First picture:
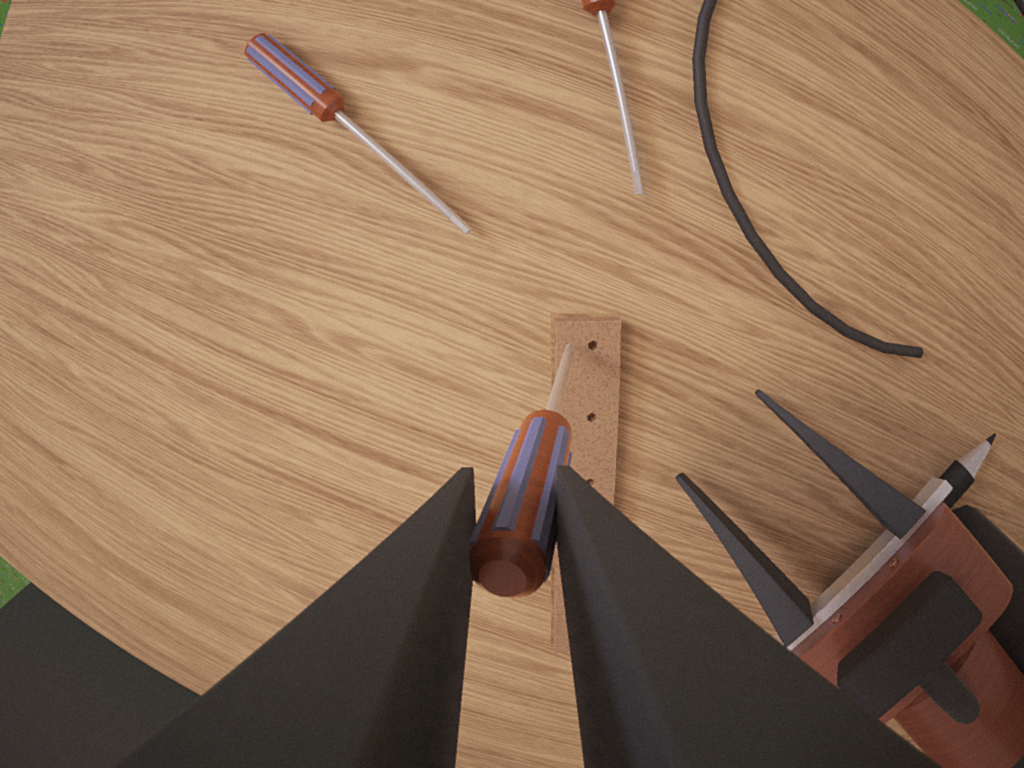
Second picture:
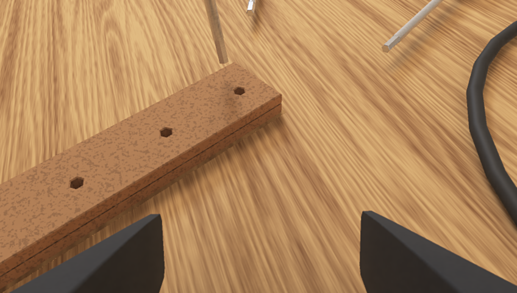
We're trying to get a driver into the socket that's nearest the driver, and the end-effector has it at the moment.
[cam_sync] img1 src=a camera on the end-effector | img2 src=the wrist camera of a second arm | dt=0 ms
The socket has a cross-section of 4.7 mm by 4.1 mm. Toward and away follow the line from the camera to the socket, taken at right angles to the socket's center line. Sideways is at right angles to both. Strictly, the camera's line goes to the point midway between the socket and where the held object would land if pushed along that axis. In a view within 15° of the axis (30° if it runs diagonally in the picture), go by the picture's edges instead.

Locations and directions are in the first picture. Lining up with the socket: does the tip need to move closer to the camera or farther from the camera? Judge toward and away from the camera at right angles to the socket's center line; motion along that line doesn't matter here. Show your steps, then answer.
The first picture: tip at (570, 347), socket at (593, 345)
The second picture: tip at (223, 61), socket at (239, 90)
Let g be the gap along the axis, d the offset away from the first picture's camera, and s the offset to the right in the first picture
s ≈ -9.1 mm
In the first picture it looks -4.5 mm out along the axis: 0.29 g + 0.96 d + 0.06 s = -4.5
In the second picture it looks 11.6 mm out along the axis: 0.77 g - 0.57 d - 0.28 s = 11.6
Solving: g = 7.1 mm, d = -6.3 mm
Answer: Farther
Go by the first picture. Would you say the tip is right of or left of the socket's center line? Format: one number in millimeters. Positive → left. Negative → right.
+9.1
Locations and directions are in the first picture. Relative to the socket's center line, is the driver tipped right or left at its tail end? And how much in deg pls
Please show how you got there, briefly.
Tip at (570, 347)
50 mm back along its center line: (558, 388)
If it were straight, that would be at (586, 384)
The difference has a component of 26.1 px left
At about 2.96 px/mm, that's 26.1 / 2.96 = 8.8 mm
Its tail end leans asin(8.8 / 50) = 10° that way, so its tip points right
Answer: 10° left
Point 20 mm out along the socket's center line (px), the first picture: (600, 358)
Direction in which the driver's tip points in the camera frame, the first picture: [0.18, -0.34, 0.92]
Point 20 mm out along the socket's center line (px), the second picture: (236, 47)
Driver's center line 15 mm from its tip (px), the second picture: (215, 26)
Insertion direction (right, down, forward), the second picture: [0.02, 0.69, 0.73]
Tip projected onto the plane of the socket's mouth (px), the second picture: (225, 76)
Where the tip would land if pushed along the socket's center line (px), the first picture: (568, 342)
